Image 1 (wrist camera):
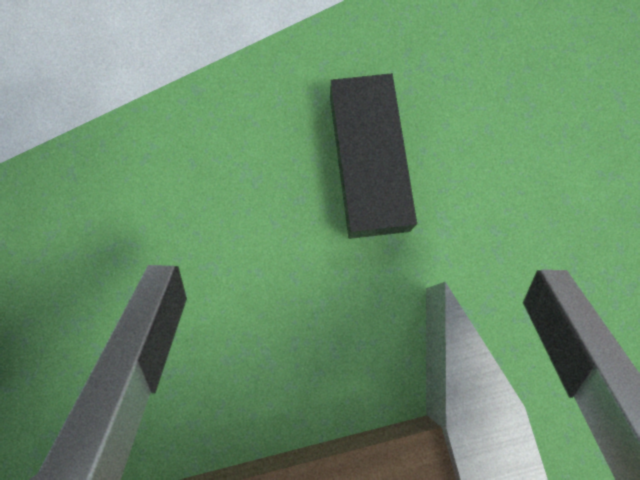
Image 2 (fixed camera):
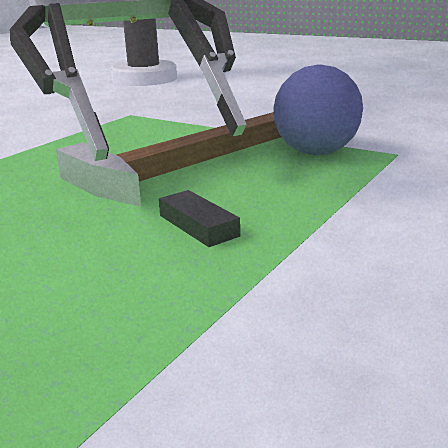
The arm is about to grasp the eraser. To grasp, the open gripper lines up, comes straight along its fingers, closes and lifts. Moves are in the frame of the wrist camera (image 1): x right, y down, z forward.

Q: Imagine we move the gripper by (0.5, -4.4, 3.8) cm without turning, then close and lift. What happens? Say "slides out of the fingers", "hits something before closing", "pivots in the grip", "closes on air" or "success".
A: success

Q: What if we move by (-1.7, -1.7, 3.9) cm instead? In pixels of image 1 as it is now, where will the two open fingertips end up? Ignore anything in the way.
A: (169, 224) and (427, 227)

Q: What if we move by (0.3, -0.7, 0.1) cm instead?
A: (195, 256) and (537, 260)
